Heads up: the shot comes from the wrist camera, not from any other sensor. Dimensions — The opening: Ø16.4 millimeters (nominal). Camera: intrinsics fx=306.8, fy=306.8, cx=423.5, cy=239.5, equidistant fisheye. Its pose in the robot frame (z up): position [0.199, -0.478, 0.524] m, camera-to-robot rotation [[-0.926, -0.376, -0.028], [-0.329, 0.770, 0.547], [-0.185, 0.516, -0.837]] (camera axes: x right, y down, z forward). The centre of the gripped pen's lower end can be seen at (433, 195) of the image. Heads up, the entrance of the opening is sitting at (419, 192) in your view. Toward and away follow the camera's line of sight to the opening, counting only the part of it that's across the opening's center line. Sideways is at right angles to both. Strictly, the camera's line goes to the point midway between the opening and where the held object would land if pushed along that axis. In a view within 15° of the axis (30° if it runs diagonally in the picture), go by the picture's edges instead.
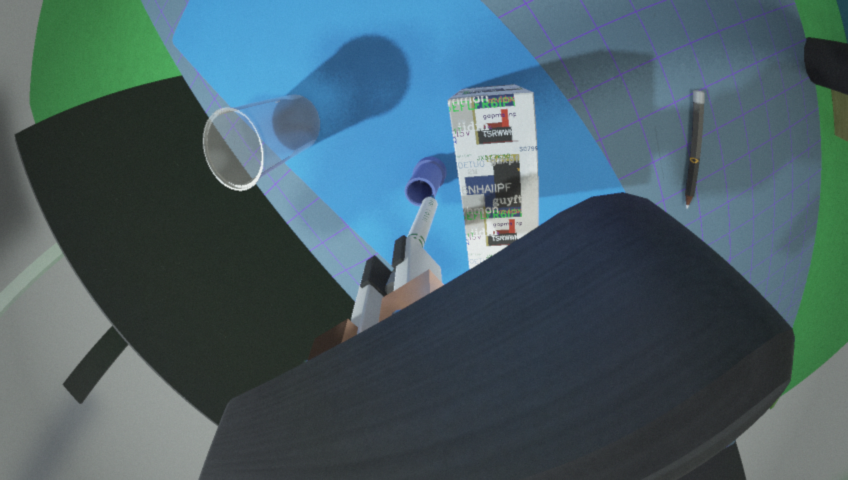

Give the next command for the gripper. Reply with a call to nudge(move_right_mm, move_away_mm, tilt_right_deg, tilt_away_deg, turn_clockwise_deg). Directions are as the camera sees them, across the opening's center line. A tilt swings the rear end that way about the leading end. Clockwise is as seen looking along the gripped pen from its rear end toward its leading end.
nudge(-8.5, 4.1, 0, 0, 0)
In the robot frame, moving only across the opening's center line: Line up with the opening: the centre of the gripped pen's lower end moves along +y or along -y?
+y
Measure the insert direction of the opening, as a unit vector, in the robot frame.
[0.00, 0.00, -1.00]
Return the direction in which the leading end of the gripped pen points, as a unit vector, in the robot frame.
[0.01, 0.01, -1.00]
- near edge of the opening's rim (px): (424, 181)
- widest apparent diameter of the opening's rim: 25 px
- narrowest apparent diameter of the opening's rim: 23 px
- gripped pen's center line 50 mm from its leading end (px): (417, 235)
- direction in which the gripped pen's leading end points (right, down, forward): [0.18, -0.51, 0.84]
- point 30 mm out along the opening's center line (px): (409, 213)
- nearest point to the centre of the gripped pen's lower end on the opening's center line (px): (418, 194)
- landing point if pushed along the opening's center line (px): (434, 192)
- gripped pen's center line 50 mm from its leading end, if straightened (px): (417, 235)
